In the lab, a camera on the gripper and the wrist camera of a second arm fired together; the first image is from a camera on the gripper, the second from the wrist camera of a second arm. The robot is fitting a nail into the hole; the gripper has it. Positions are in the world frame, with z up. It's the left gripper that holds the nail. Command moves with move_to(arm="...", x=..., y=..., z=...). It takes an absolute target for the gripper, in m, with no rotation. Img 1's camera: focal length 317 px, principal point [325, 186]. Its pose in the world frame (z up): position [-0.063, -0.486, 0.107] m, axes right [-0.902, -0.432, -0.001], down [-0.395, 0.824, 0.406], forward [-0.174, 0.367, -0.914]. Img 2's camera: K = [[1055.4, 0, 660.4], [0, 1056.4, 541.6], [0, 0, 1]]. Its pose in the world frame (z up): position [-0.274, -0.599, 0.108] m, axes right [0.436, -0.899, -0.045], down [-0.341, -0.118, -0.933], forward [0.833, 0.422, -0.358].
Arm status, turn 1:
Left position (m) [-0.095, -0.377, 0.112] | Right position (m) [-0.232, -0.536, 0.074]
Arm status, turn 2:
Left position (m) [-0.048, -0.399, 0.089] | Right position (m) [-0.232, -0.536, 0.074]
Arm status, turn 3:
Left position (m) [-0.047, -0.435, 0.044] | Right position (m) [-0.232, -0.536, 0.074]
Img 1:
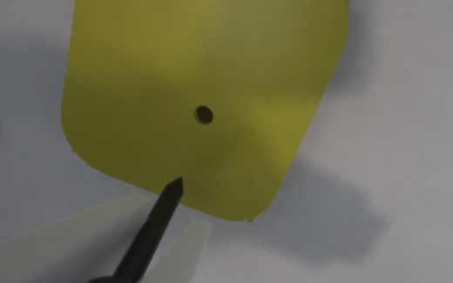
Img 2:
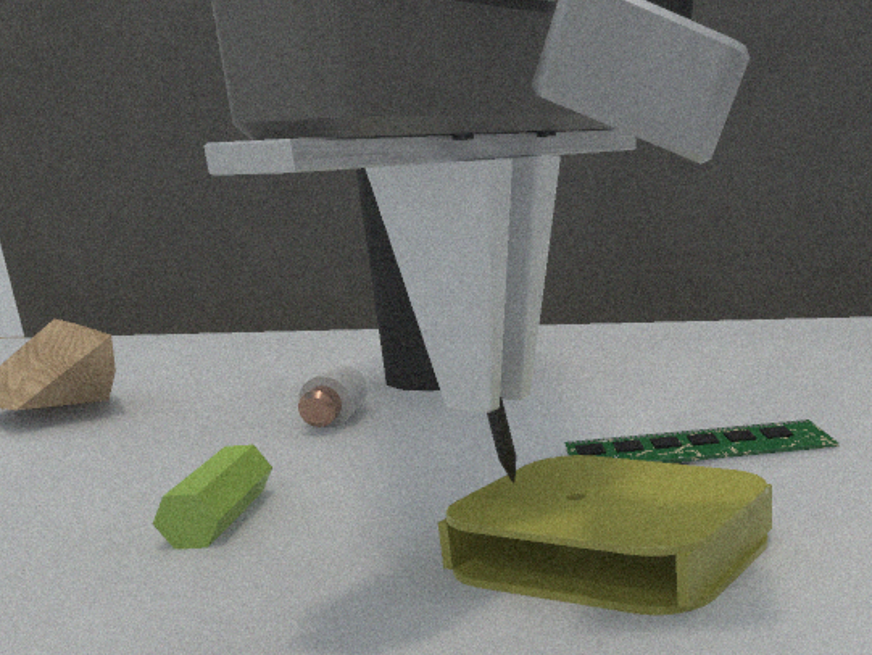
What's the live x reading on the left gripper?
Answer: -0.047 m
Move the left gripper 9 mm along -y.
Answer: move_to(arm="left", x=-0.047, y=-0.444, z=0.044)
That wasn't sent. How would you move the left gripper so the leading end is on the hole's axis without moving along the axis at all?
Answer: move_to(arm="left", x=-0.047, y=-0.455, z=0.044)
